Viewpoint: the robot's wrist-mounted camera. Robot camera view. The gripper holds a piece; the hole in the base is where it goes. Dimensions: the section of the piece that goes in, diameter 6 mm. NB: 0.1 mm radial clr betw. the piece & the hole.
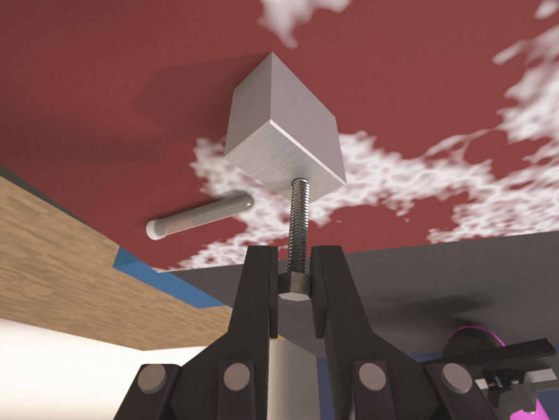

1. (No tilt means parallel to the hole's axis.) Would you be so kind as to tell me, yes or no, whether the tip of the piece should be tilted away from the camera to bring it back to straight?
Yes

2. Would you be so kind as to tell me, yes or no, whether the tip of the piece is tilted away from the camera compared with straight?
No

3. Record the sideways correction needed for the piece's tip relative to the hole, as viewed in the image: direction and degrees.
Left, 5°

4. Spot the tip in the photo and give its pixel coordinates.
[301, 183]

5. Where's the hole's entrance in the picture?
[299, 183]

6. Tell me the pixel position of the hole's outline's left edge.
[291, 184]

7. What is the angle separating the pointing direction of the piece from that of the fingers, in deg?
26°

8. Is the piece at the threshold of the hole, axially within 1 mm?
Yes

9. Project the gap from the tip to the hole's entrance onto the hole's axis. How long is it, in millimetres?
0.5 mm

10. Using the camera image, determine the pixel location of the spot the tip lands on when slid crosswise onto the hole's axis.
[300, 184]

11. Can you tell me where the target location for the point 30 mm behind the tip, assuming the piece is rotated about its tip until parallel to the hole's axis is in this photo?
[305, 263]

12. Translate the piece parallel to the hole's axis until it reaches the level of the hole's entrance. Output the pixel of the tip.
[301, 182]

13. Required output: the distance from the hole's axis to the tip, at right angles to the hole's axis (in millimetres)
0.7 mm
